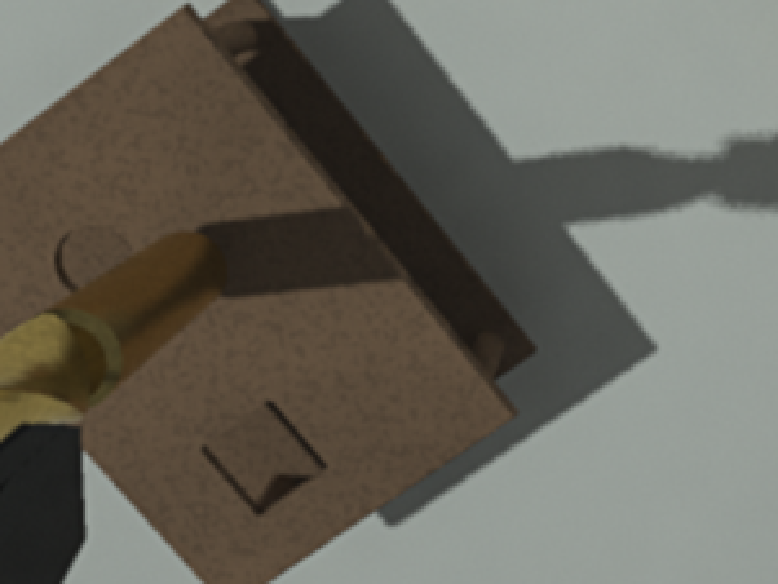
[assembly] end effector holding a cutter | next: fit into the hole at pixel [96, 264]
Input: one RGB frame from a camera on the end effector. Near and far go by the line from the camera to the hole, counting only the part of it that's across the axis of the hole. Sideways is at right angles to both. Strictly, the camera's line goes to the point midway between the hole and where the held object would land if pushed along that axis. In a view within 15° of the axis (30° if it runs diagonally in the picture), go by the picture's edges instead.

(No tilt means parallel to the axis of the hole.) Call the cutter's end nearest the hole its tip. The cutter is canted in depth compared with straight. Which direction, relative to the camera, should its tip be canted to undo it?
Toward the camera

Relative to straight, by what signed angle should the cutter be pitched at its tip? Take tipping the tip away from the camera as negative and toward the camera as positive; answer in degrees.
+8°

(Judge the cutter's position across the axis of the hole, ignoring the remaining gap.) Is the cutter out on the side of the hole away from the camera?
No

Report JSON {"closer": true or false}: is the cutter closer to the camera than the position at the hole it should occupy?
{"closer": true}

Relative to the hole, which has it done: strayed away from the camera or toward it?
toward
